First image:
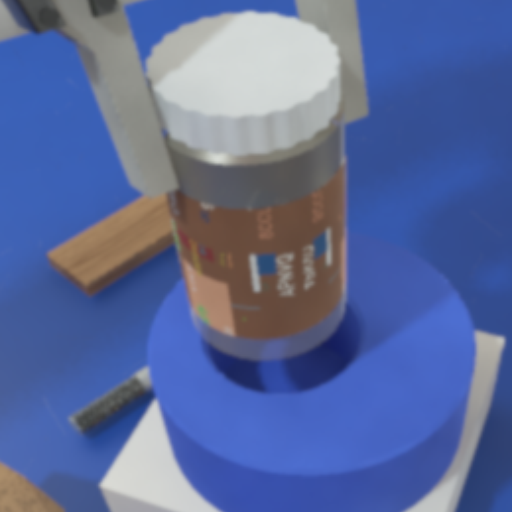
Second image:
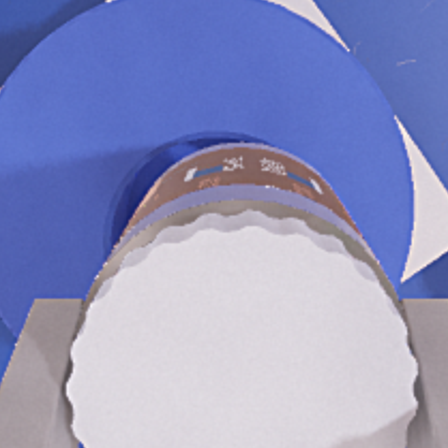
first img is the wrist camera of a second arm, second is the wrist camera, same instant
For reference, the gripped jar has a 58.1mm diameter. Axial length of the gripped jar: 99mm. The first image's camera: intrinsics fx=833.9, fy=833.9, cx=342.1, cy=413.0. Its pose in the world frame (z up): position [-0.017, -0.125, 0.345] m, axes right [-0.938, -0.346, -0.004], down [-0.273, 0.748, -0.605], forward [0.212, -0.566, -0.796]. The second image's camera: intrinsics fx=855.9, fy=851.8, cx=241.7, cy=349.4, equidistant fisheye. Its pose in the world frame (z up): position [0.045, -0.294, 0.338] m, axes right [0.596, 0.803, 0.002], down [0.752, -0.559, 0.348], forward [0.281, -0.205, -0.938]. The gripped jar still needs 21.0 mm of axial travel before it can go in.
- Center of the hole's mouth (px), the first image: x=283, y=330
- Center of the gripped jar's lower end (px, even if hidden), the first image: x=268, y=305
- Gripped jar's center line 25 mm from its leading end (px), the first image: x=263, y=256
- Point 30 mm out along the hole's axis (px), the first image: x=278, y=275
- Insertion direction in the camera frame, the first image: [0.00, 0.60, 0.80]
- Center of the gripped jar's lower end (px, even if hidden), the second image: x=241, y=250
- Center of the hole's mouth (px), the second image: x=217, y=245
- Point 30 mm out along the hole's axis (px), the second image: x=214, y=271
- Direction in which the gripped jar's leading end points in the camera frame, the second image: [0.00, -0.35, 0.94]
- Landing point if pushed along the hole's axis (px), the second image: x=241, y=233
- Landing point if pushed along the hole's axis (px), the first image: x=272, y=343
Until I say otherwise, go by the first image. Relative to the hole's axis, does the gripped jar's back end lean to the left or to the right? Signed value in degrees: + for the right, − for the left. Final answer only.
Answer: 0
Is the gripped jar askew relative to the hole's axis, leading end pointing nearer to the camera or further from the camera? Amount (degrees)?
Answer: 0°
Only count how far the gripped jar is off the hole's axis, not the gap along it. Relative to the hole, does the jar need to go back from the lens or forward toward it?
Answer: Back from the lens, 6.3 mm.
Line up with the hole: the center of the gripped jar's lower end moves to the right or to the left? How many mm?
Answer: 4.7 mm right
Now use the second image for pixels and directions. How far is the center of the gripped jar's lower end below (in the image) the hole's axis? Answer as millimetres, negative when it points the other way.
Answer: -3.6
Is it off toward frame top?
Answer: Yes
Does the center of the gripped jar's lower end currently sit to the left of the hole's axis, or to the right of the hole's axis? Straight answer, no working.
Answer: Right
